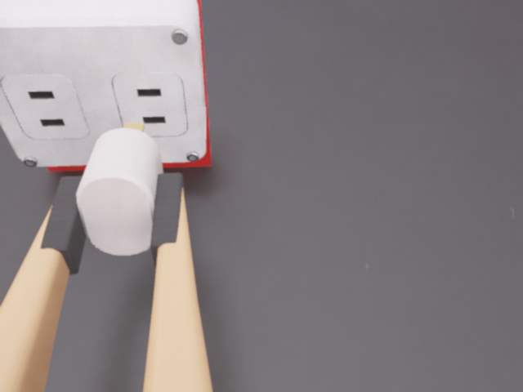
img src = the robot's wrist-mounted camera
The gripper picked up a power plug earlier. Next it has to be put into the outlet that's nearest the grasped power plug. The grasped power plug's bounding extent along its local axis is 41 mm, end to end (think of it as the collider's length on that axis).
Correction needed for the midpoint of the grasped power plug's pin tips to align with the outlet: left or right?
right
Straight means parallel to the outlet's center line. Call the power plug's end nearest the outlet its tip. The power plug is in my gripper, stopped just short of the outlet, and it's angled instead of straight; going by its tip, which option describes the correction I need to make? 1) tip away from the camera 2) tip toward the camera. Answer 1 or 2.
2
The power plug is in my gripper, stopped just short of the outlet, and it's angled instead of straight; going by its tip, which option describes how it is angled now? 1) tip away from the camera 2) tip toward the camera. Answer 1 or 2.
1
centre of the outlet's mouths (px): x=151, y=106
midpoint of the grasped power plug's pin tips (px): x=137, y=141
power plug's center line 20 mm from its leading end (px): x=129, y=174
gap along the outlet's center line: 17.8 mm
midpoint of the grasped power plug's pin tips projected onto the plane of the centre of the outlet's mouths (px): x=142, y=106
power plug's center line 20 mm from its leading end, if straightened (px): x=131, y=186
